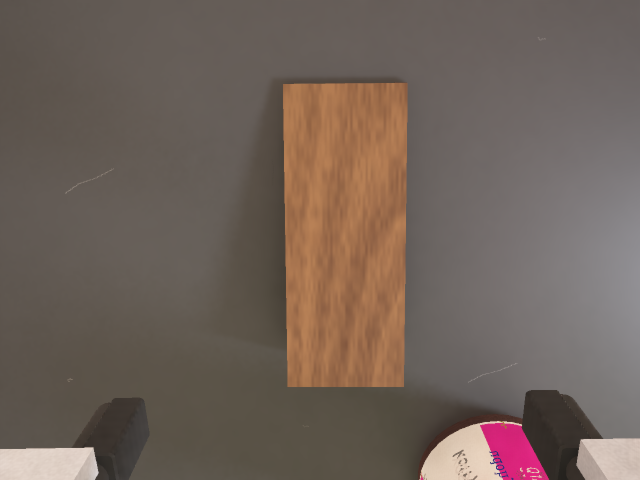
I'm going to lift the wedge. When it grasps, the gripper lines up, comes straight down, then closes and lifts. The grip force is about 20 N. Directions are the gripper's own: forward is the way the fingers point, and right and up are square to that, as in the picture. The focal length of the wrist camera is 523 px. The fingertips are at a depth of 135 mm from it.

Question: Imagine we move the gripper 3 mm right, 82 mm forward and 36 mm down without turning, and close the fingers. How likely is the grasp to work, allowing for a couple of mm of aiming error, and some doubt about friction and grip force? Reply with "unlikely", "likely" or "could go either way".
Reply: could go either way
